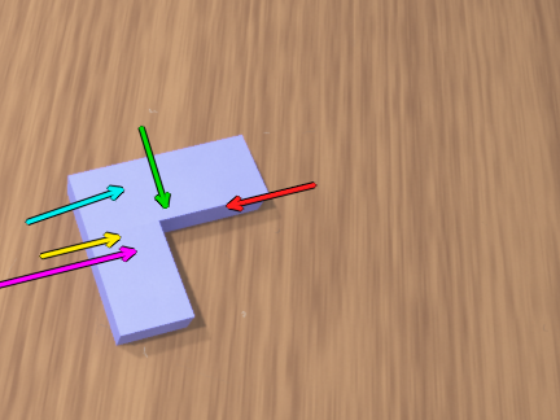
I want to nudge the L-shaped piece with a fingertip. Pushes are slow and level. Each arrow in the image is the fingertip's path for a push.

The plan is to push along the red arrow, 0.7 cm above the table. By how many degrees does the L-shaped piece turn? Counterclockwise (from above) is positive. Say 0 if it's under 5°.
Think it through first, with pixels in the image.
The push goes from [313, 185] to [229, 205].
In the image, it goes mostly left.
The center of mass is at [155, 223].
The push's line passes through the center of mass.
Pushing left, through the center of mass, slides it with almost no turn.
Answer: 0
